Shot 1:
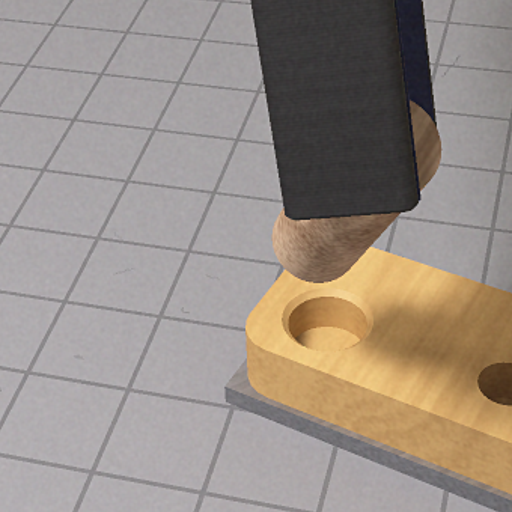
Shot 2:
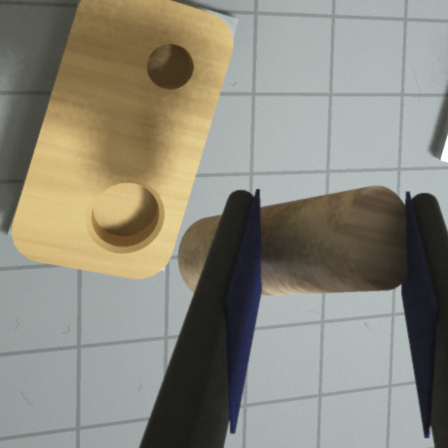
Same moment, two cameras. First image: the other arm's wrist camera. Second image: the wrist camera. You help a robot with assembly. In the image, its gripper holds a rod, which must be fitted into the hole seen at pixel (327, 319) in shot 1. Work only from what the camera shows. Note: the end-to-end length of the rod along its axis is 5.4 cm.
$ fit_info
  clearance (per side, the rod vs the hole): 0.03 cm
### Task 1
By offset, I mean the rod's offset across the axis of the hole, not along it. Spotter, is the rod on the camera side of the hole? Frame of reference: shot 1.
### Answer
Yes
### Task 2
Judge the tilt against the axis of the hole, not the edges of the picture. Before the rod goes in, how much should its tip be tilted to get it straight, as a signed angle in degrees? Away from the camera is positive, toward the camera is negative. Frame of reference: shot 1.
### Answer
-32°
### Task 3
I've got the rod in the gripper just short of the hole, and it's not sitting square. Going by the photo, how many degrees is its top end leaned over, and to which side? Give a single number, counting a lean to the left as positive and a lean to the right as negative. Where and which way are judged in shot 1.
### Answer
-13°
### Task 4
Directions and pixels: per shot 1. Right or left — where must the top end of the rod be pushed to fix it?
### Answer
It must be pushed to the left.
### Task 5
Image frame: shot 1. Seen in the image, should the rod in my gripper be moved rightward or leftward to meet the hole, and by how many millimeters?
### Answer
Rightward, 2.8 mm
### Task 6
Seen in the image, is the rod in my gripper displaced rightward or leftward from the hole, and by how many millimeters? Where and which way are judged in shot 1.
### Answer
Leftward, 2.8 mm
